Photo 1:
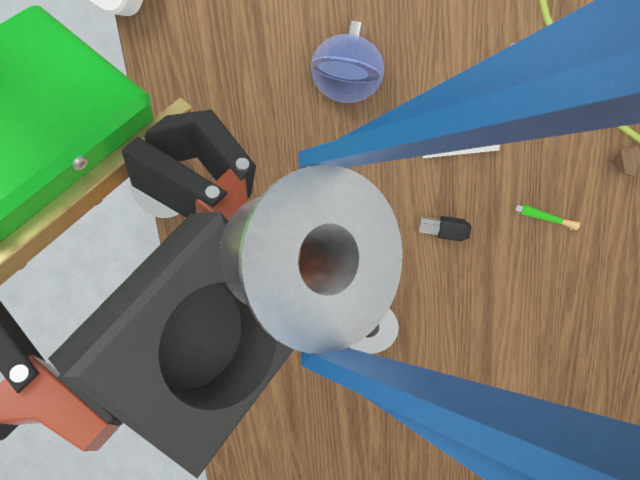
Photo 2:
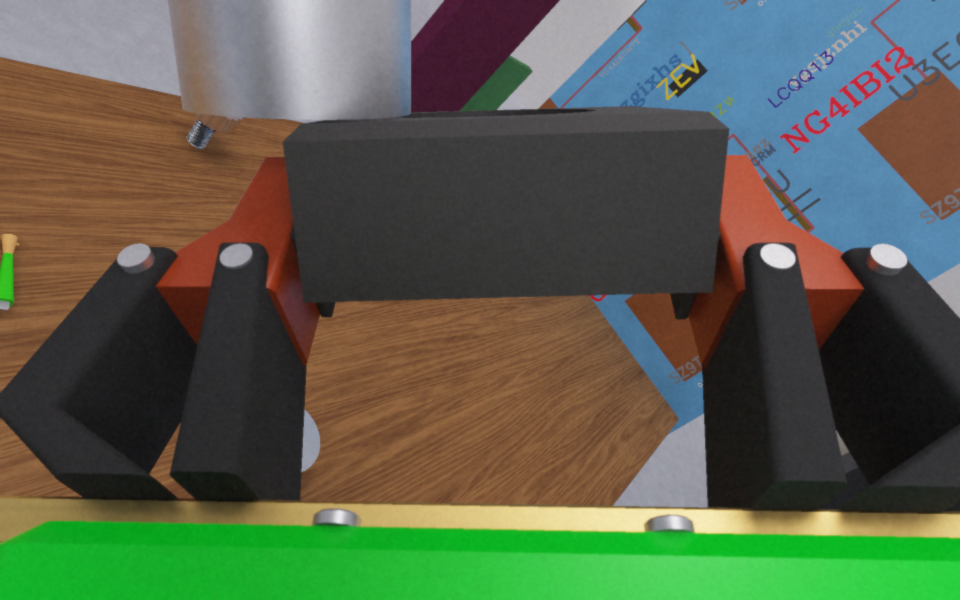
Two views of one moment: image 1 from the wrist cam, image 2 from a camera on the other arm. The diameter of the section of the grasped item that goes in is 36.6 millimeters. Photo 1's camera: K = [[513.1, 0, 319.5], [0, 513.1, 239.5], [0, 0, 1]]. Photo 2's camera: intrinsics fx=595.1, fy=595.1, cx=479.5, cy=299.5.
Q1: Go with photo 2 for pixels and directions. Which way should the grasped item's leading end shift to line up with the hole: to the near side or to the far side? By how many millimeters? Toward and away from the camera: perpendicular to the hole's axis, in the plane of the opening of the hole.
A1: far side, 3 mm
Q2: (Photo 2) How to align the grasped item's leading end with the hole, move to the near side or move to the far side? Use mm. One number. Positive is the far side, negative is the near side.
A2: +3
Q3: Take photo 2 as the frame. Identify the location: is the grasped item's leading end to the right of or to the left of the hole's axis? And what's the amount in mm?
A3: left, 32 mm
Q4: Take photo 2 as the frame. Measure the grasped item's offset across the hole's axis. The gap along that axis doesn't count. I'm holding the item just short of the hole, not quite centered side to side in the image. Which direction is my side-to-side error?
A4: Leftward.
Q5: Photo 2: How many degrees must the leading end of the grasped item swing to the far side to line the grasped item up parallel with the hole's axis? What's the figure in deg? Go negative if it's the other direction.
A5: -3
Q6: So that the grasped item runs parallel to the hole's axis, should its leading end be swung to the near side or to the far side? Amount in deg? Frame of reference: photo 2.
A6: near side, 3°
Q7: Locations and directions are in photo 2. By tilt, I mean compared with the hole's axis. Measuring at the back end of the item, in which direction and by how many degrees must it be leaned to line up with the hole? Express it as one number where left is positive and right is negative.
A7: +4°
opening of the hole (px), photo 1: (221, 345)
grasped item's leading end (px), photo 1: (274, 253)
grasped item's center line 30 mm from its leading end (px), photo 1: (324, 258)
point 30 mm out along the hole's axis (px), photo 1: (273, 367)
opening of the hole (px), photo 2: (488, 112)
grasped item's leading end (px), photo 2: (302, 109)
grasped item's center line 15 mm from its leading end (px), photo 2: (295, 11)
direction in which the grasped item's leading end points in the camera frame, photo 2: [-0.04, 0.93, 0.37]
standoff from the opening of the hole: 2 mm
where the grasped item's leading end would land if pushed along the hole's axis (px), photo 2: (303, 119)
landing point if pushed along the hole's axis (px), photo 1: (271, 252)
